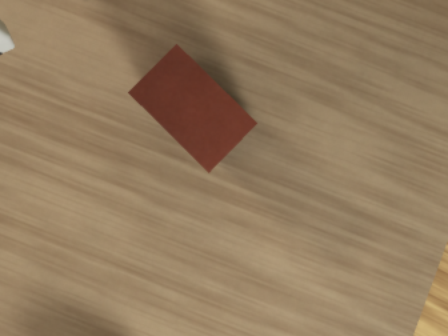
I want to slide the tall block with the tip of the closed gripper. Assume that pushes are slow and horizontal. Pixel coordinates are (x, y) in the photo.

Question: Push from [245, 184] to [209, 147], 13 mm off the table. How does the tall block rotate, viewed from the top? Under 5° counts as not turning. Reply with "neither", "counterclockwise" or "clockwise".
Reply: clockwise
